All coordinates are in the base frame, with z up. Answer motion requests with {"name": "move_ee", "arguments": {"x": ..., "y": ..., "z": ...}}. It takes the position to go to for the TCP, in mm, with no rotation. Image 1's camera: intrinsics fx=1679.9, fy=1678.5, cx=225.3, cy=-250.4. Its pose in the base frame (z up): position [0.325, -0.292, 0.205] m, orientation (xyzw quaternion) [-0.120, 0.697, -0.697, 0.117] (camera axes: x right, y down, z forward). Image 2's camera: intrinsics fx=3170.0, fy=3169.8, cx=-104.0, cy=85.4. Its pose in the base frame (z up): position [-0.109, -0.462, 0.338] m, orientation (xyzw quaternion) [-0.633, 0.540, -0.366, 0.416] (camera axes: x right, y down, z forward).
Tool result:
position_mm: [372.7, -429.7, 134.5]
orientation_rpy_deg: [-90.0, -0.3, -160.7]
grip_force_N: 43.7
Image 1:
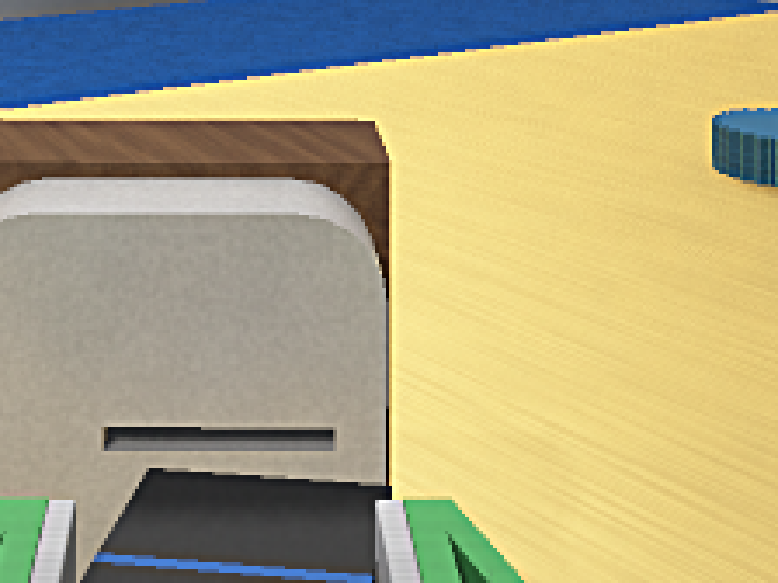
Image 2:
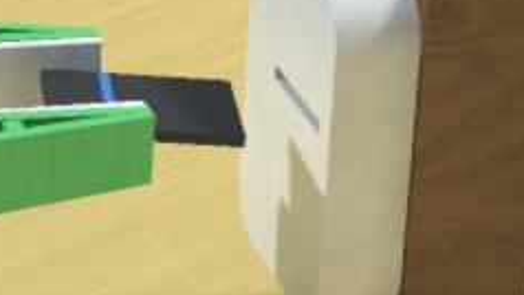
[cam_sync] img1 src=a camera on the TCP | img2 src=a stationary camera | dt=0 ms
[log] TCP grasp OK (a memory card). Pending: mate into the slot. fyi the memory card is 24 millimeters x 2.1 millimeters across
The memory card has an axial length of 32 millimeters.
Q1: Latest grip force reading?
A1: 43.7 N
